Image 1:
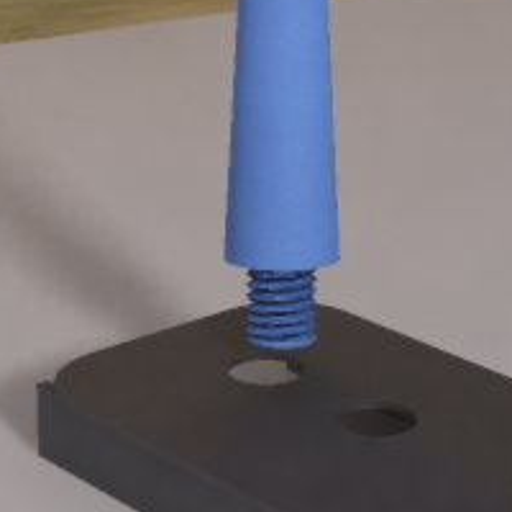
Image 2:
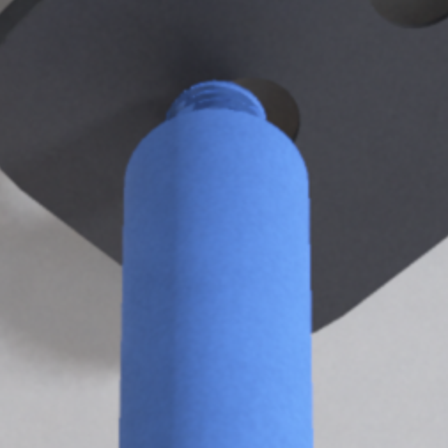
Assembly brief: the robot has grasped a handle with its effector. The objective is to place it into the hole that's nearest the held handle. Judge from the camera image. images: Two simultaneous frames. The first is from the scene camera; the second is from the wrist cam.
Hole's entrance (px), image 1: (266, 368)
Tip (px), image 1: (281, 340)
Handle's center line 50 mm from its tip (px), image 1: (282, 116)
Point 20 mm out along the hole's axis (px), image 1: (265, 282)
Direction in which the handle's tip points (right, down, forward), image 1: [0.00, 1.00, 0.07]
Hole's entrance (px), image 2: (247, 126)
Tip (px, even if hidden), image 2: (216, 124)
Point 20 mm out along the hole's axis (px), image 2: (269, 195)
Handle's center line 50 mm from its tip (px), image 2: (216, 335)
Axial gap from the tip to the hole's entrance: 4.4 mm
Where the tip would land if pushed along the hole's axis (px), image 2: (212, 110)
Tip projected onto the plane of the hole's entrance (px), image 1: (281, 359)
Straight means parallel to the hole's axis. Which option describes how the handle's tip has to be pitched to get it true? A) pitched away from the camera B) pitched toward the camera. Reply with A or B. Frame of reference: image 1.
A
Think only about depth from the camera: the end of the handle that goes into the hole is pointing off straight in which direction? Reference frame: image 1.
Toward the camera
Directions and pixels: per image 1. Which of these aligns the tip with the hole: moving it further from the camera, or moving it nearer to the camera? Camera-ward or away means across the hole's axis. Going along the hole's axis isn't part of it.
Nearer
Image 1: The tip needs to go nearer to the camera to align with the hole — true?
Yes
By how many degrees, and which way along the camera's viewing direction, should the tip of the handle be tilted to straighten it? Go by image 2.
2° toward the camera
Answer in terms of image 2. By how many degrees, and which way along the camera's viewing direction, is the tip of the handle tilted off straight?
2° away from the camera
